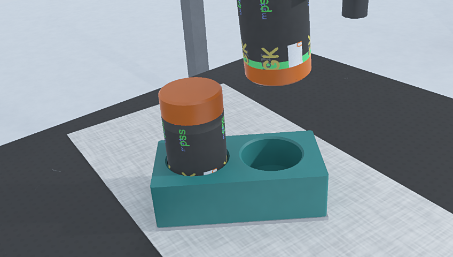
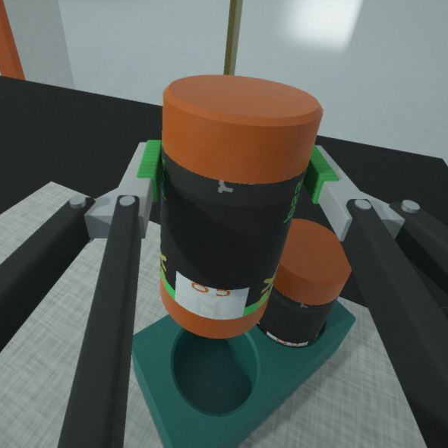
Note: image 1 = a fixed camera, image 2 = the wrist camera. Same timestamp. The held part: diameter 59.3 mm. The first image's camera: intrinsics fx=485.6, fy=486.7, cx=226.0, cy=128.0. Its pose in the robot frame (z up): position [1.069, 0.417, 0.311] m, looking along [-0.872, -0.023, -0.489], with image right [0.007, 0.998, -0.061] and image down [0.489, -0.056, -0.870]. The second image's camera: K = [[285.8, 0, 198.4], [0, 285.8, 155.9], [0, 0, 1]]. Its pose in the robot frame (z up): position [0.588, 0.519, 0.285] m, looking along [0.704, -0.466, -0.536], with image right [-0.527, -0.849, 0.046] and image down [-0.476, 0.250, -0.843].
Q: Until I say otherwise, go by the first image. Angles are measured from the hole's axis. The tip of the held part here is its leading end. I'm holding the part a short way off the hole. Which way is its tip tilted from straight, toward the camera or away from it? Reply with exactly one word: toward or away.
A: away
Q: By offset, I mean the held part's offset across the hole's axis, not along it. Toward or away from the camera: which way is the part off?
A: Toward the camera
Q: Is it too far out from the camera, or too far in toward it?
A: Too far in toward the camera, 3.2 mm.
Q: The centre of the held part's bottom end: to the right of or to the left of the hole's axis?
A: right
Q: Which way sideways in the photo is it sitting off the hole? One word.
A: right
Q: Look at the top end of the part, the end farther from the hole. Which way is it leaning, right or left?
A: Left
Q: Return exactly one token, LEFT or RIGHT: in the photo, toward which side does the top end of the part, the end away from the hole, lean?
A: LEFT
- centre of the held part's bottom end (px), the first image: (278, 71)
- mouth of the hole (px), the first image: (271, 152)
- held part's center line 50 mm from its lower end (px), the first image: (273, 18)
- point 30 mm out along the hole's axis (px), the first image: (270, 126)
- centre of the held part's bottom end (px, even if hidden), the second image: (213, 285)
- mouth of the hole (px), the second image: (215, 358)
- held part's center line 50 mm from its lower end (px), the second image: (223, 215)
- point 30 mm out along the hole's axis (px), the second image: (218, 337)
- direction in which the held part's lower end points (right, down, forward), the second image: [-0.08, 0.88, 0.47]
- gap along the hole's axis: 88.0 mm
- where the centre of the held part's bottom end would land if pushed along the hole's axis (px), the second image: (204, 359)
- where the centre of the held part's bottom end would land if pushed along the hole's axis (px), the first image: (278, 154)
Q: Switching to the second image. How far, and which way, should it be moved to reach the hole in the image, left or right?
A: 7.7 mm right
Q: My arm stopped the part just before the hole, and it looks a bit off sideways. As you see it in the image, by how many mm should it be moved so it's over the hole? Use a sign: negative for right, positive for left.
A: -7.7 mm
